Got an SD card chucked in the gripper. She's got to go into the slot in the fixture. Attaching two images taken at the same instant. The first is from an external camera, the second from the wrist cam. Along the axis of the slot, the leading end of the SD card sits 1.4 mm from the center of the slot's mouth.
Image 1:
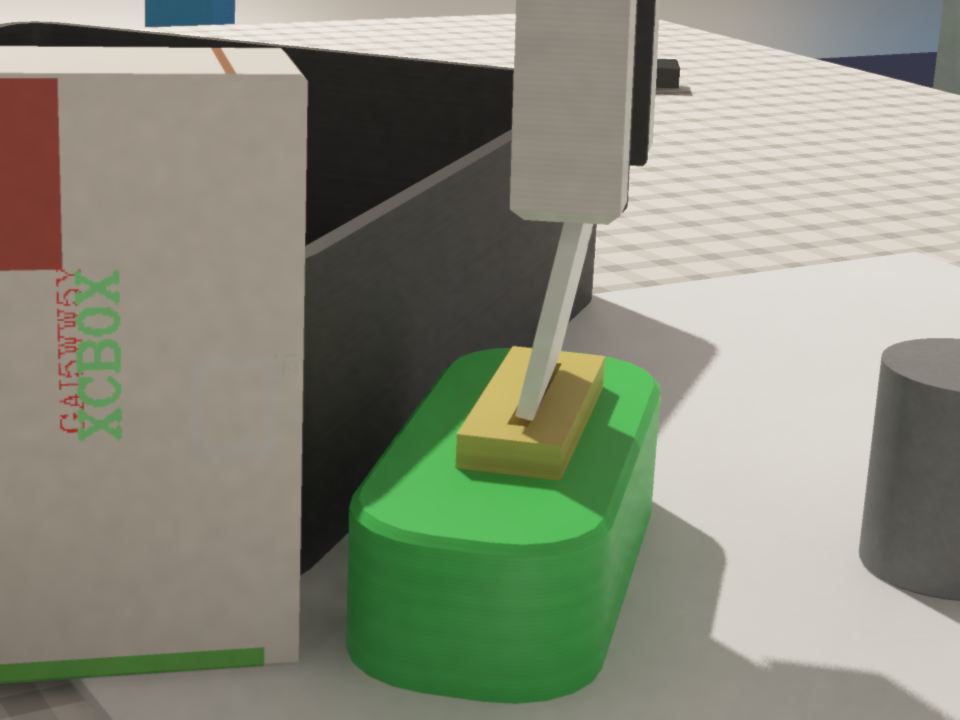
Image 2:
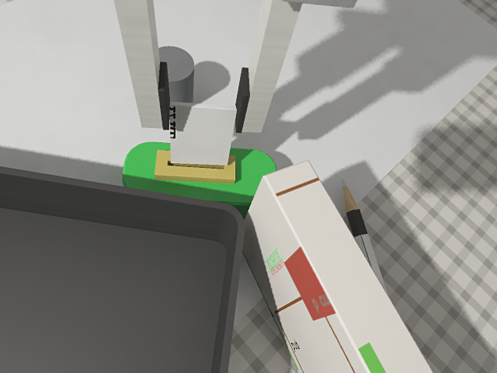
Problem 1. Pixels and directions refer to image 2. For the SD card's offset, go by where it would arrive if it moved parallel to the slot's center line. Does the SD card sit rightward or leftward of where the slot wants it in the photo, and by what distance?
Rightward, 1 mm
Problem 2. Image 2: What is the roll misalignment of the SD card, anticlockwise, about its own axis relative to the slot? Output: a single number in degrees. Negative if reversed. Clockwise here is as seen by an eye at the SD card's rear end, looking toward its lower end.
+2
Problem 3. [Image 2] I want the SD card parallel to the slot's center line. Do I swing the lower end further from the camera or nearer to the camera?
further
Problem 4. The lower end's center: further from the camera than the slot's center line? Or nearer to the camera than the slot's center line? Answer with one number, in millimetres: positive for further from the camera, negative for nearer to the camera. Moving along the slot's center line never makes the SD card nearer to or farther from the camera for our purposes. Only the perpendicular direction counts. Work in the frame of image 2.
0
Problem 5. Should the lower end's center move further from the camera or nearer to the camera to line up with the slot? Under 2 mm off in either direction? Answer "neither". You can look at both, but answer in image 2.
neither
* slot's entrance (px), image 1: [535, 392]
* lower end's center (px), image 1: [538, 385]
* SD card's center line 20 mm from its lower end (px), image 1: [577, 230]
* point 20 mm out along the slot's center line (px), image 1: [544, 233]
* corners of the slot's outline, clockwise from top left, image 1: [542, 361], [562, 363], [527, 426], [506, 424]
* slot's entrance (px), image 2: [196, 164]
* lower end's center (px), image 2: [199, 162]
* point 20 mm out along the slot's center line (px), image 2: [197, 139]
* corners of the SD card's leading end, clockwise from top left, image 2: [171, 159], [227, 161], [227, 165], [170, 163]
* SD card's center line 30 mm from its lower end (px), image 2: [203, 109]
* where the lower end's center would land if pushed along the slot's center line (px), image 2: [199, 164]
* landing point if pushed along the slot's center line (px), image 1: [537, 396]
